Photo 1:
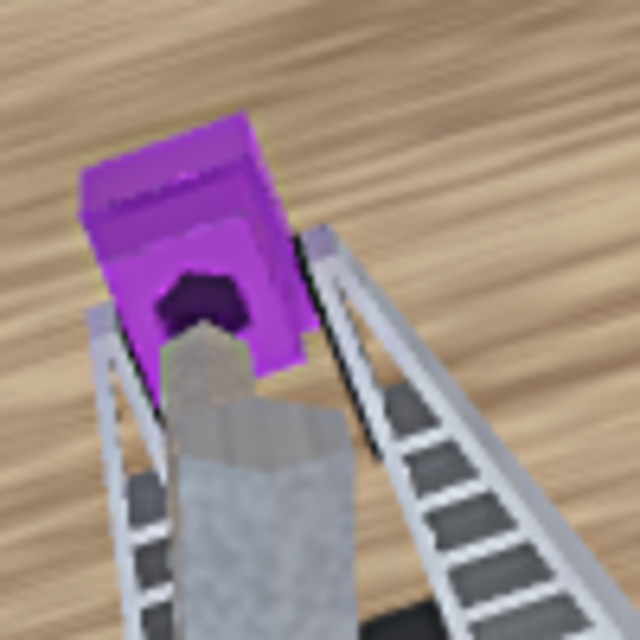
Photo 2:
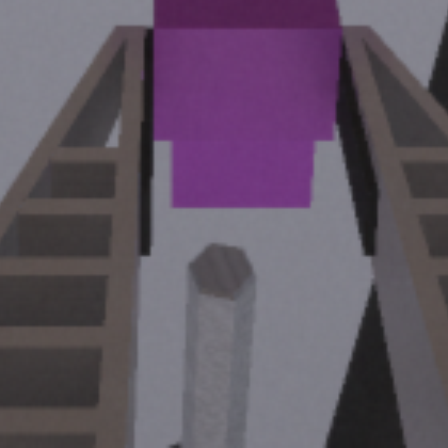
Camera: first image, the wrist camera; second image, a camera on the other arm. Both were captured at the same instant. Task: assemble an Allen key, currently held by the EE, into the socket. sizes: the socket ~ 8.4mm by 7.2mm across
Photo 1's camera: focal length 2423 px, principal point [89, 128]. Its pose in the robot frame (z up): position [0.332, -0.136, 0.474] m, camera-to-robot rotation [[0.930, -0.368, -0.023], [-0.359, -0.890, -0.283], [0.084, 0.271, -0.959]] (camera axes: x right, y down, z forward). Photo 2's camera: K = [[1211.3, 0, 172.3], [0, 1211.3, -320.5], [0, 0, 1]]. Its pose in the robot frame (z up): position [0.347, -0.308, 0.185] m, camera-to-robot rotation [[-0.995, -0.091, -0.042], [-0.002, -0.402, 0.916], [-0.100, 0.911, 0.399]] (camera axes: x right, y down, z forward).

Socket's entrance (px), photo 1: [203, 314]
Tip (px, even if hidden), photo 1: [204, 368]
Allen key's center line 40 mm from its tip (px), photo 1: [230, 603]
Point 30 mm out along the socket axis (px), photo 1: [214, 460]
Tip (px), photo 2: [222, 267]
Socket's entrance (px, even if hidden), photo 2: [236, 151]
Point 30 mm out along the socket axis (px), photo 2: [231, 347]
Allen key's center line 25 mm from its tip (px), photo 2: [214, 407]
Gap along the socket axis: 2.22 cm
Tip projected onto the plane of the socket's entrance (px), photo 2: [226, 121]
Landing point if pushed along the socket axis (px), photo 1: [197, 268]
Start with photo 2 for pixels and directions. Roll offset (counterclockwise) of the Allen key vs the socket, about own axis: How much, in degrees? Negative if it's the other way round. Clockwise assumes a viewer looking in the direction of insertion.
-18
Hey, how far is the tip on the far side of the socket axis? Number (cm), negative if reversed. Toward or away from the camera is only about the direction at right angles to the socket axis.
0.41
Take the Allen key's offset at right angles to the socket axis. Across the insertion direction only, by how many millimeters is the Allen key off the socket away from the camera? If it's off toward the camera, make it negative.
+4.1 mm
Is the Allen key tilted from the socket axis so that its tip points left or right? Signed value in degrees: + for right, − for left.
1
